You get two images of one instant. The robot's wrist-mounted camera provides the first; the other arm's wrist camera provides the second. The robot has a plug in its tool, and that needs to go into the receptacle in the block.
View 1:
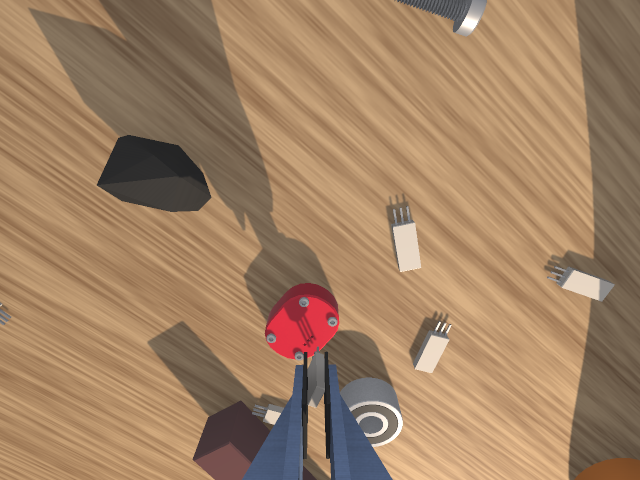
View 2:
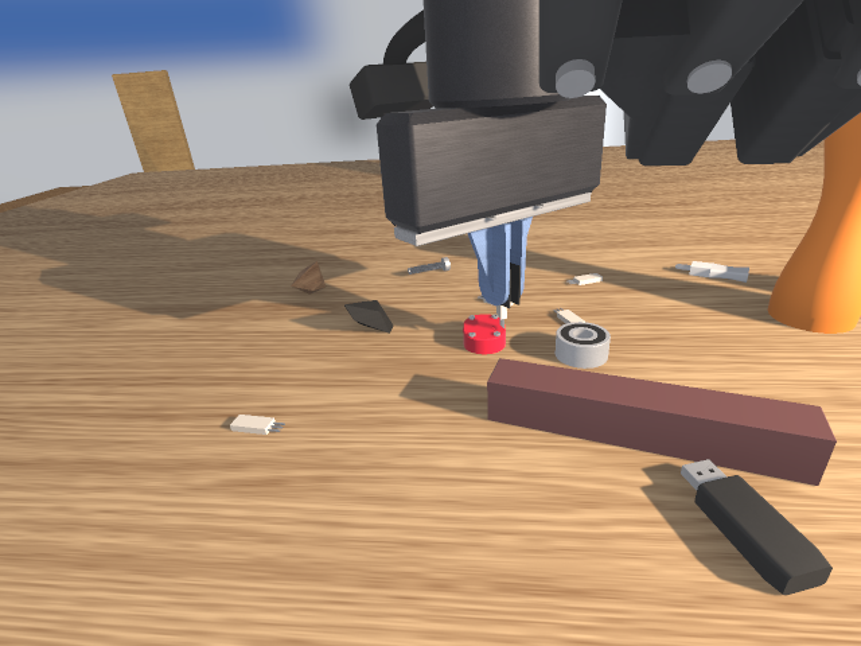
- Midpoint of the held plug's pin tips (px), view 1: (315, 352)
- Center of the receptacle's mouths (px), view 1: (308, 340)
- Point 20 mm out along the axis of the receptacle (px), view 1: (306, 375)
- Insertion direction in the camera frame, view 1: [0.01, -0.37, 0.93]
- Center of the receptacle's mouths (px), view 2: (493, 327)
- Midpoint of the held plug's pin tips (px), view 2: (502, 326)
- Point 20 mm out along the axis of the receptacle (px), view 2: (493, 298)
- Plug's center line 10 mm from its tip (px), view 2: (501, 311)
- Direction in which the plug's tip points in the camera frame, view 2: [0.09, 0.92, 0.37]
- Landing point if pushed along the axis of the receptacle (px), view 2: (502, 328)
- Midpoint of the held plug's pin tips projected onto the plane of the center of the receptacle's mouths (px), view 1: (315, 349)
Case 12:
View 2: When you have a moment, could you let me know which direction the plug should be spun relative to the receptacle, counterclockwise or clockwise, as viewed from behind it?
Clockwise
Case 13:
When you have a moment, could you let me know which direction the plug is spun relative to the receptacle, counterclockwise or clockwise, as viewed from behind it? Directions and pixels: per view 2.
Counterclockwise
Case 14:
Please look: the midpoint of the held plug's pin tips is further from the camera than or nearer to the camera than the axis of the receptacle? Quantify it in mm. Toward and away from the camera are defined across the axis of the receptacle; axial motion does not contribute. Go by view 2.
Nearer, 1.4 mm
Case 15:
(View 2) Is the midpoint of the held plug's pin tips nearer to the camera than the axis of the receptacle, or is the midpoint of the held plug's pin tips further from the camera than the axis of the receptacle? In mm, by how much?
Nearer, 1.4 mm
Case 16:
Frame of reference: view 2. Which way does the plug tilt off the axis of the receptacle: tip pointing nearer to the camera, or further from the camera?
Nearer
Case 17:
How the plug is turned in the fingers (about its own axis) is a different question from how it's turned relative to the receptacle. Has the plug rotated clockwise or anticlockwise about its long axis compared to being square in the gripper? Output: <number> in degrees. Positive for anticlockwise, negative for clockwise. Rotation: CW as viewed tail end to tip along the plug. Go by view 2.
-24
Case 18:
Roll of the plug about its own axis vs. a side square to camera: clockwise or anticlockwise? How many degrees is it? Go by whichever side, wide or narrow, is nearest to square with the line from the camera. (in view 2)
Can't tell exactly from this view: probably between 2° anticlockwise and 66° anticlockwise. A closer look or another angle would help.
